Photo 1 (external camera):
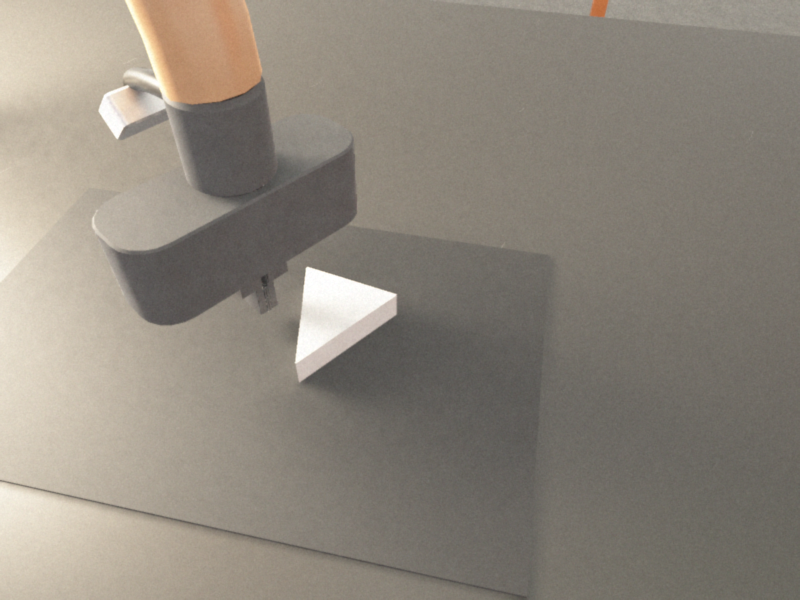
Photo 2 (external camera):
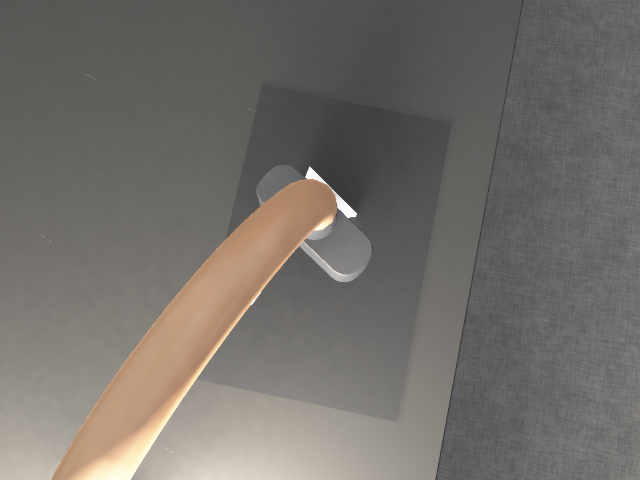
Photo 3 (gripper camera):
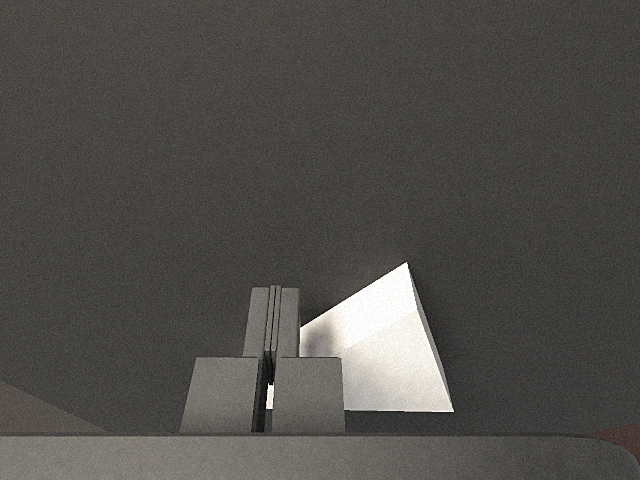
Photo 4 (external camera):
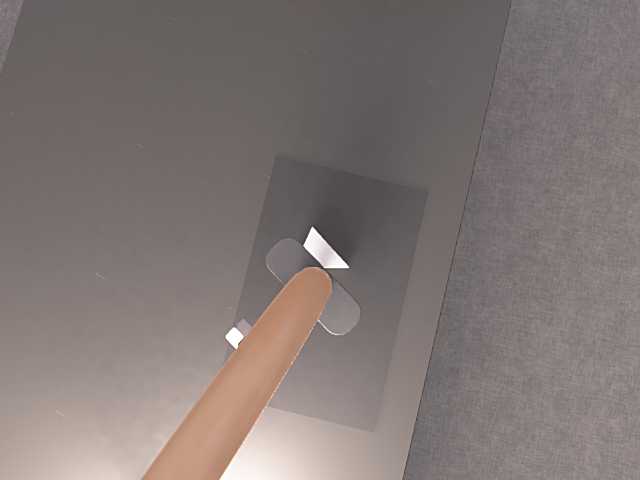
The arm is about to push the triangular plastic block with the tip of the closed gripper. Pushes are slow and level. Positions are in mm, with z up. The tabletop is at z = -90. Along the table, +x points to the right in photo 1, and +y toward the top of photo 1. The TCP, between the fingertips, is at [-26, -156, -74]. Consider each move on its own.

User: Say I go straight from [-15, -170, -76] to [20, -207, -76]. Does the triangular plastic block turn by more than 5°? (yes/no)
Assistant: yes

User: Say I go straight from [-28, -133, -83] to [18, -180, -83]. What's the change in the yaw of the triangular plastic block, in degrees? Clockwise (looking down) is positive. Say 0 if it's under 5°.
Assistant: -28

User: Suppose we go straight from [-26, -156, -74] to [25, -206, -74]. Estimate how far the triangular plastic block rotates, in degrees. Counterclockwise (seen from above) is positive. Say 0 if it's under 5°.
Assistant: 32

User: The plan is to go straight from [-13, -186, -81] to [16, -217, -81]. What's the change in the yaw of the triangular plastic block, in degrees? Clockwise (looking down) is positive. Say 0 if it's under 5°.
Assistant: -19
